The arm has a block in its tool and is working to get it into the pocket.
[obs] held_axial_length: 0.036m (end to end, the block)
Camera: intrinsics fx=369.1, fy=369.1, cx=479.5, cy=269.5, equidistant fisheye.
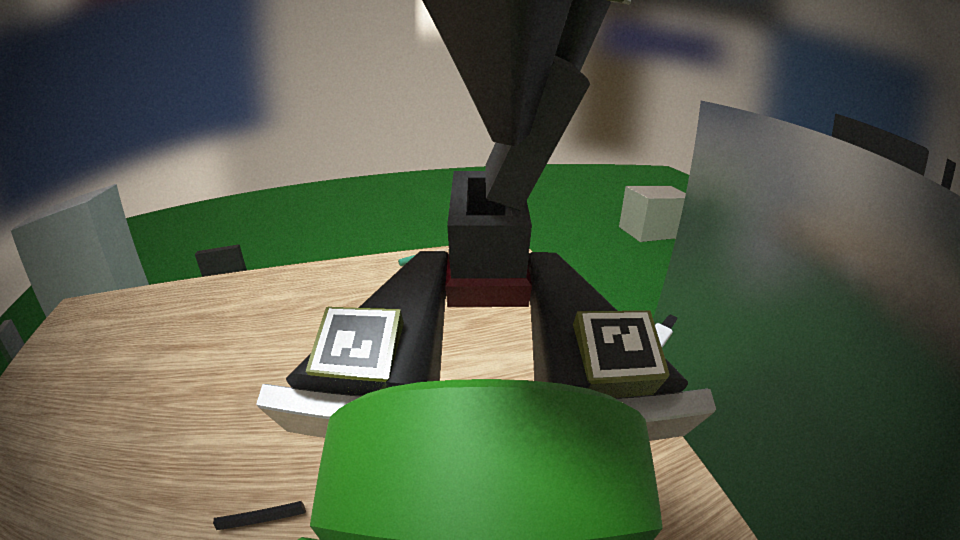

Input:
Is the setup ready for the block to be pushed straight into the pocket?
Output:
No. Swing the block's rear end 21° to the left, pivoting on its leading end. Shift the block 3.3 mm to the left. Then slide it straight in.
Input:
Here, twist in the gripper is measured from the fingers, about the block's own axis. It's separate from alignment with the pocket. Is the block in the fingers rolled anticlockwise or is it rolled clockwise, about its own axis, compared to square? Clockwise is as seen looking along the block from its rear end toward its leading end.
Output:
Anticlockwise
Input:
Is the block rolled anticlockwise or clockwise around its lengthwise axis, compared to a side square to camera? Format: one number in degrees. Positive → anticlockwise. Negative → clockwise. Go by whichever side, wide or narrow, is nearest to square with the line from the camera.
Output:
15
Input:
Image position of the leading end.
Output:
(501, 188)
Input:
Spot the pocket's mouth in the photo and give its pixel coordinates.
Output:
(488, 194)
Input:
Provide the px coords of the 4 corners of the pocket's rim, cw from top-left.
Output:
(467, 177), (507, 177), (512, 215), (466, 215)
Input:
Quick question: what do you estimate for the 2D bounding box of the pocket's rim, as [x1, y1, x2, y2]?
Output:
[466, 177, 512, 215]
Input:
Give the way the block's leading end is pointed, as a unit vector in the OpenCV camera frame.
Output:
[-0.36, 0.68, 0.64]
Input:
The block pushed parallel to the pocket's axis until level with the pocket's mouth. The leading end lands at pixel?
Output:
(500, 195)
